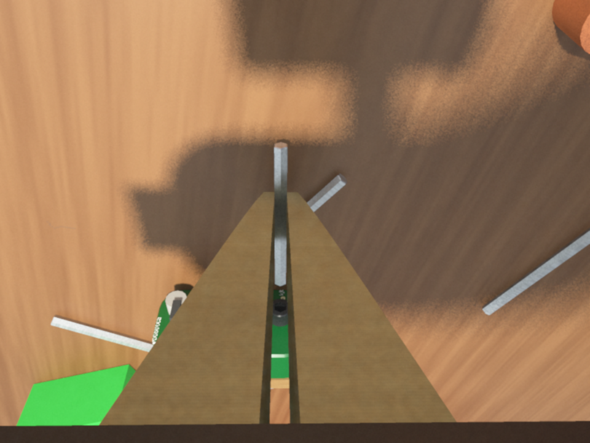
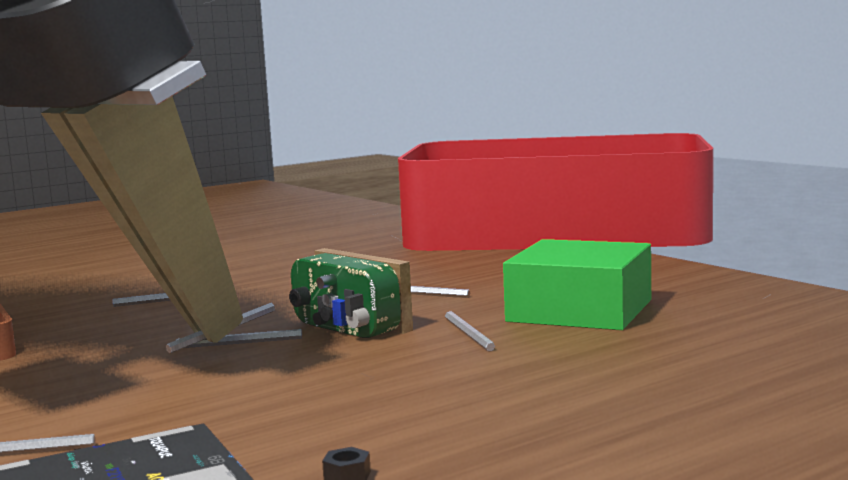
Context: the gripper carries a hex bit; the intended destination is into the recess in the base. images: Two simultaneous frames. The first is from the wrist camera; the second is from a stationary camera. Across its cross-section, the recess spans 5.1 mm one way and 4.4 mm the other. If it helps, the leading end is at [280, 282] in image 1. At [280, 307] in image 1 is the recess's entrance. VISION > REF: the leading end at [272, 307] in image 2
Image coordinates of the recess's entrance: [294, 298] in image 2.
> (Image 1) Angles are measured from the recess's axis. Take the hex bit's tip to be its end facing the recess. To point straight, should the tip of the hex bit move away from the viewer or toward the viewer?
away

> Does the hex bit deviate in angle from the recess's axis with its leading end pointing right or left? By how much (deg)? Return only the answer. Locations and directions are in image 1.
0°

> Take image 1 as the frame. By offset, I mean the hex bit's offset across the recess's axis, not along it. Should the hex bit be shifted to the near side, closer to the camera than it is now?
Yes

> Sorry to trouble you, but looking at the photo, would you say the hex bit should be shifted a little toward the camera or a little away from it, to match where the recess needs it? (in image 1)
toward
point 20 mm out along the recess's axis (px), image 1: [280, 271]
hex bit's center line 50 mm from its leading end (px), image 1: [280, 159]
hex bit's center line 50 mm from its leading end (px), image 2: [178, 344]
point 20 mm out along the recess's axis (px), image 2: [259, 307]
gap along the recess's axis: 12.6 mm
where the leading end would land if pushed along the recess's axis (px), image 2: [294, 301]
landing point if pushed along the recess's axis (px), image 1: [280, 304]

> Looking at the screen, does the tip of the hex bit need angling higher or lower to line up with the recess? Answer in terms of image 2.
Lower

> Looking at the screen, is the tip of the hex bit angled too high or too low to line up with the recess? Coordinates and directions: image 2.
Too high
